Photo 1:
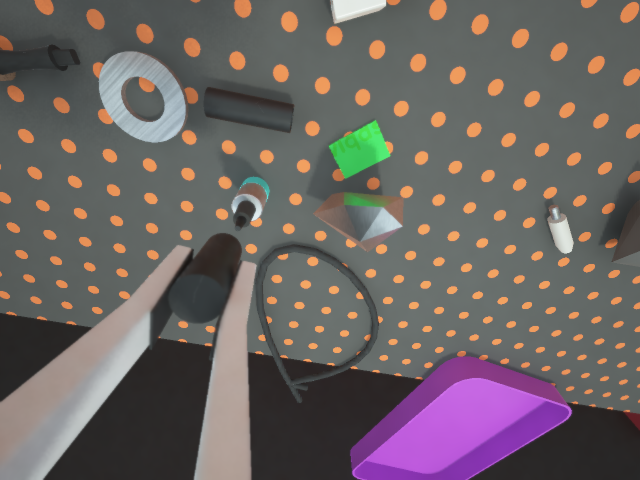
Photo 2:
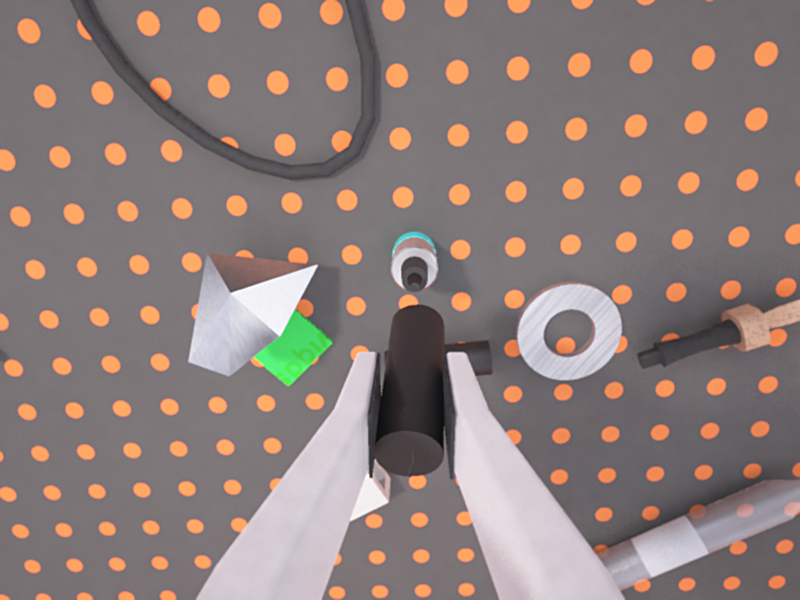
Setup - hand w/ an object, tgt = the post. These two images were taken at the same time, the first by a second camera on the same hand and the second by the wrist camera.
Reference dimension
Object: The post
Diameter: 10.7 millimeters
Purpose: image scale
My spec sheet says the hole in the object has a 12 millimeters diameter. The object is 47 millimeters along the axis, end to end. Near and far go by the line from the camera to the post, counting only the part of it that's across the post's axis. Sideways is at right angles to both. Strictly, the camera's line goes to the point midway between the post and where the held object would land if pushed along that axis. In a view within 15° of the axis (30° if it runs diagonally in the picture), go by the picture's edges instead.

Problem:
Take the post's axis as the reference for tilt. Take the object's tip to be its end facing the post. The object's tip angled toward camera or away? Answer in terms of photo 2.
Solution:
toward
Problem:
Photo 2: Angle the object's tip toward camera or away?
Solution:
away
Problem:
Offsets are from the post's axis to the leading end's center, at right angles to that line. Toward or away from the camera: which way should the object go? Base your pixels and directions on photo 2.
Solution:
Toward the camera
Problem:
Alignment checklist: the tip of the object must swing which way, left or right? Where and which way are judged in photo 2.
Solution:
left
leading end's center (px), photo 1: [223, 250]
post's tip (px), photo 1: [237, 228]
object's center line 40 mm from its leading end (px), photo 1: [203, 288]
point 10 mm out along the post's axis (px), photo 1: [233, 238]
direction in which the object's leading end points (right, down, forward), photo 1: [-0.15, -0.27, 0.95]
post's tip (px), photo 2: [414, 287]
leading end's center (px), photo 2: [417, 325]
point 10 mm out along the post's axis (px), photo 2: [414, 296]
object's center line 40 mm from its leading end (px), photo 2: [410, 429]
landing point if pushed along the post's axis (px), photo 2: [417, 298]
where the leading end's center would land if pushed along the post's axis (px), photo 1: [237, 221]
